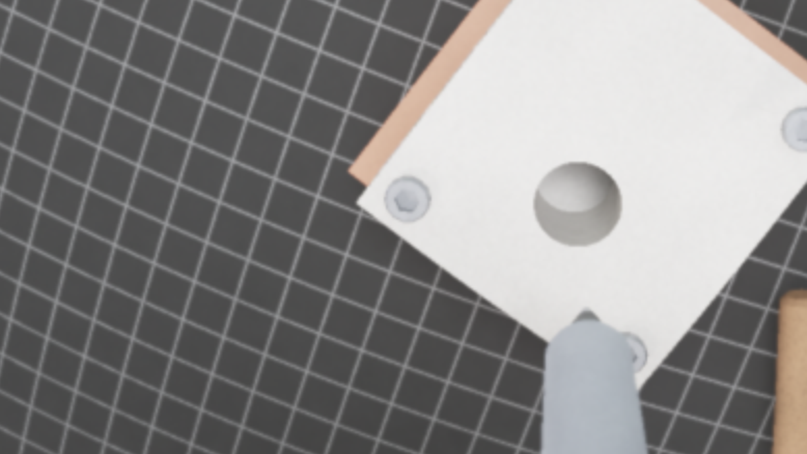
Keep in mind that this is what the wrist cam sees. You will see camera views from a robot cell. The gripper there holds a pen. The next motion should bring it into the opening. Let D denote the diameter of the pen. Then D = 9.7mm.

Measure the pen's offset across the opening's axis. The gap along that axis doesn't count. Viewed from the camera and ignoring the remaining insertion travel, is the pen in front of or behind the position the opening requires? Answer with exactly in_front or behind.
behind
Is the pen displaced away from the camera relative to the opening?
Yes
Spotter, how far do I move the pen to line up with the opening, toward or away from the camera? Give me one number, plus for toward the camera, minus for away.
+7 mm
